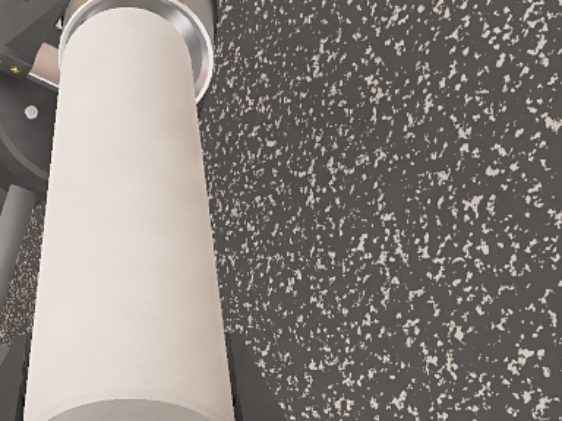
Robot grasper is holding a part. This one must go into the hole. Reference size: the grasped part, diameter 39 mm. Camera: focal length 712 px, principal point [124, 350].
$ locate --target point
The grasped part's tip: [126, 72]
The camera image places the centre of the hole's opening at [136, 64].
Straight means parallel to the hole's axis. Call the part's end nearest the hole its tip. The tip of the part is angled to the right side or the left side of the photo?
It is angled to the left side.
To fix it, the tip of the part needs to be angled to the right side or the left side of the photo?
It needs to be angled to the right side.
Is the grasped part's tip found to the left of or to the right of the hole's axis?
left
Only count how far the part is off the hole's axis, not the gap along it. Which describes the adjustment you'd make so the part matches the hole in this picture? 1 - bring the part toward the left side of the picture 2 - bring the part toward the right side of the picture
2
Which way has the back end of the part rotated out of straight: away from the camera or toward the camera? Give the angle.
Toward the camera, 5°
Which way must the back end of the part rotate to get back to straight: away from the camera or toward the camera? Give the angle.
Away from the camera, 5°
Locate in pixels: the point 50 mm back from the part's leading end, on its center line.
[127, 173]
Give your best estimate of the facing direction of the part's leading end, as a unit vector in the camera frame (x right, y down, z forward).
[0.00, -0.77, 0.64]
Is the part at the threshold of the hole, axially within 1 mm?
no
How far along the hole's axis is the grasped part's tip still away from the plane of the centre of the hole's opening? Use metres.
0.0051 m
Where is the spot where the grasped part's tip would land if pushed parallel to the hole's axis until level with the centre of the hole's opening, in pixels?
[127, 63]
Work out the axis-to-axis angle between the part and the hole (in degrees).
5°
